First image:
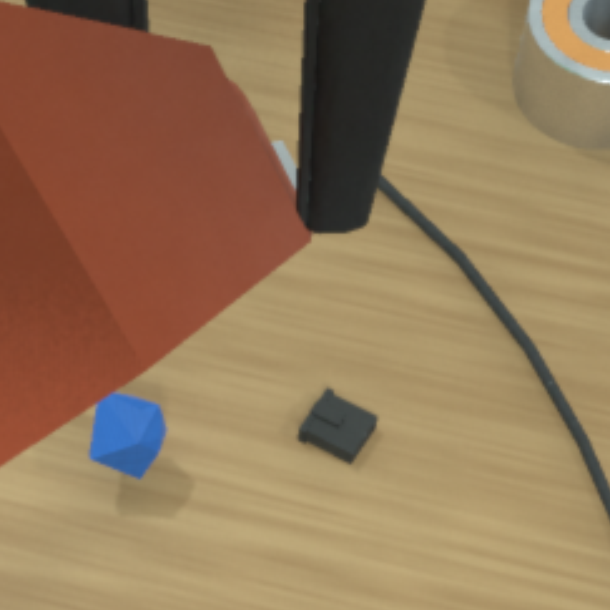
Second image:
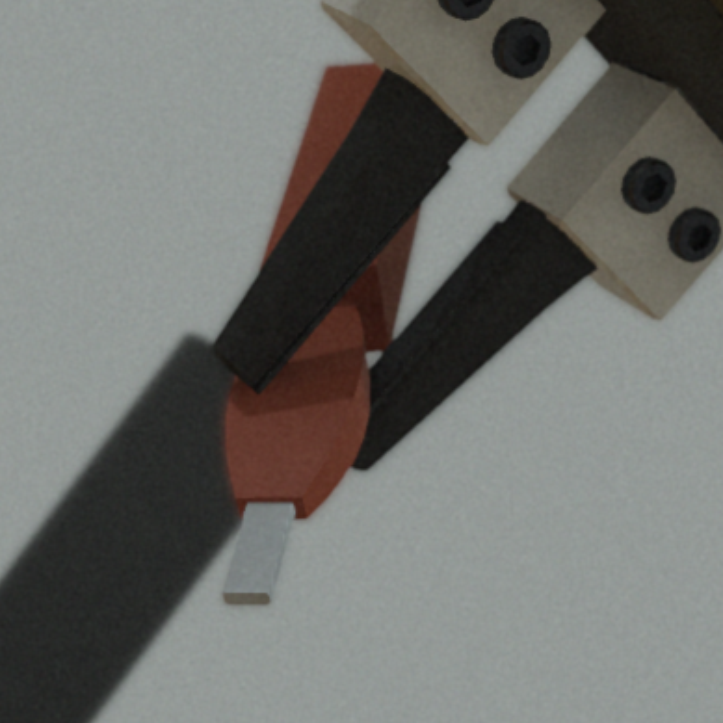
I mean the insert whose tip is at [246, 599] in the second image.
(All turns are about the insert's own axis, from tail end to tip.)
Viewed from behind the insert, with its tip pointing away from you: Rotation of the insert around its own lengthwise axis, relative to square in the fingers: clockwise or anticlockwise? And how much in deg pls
Anticlockwise, 31°
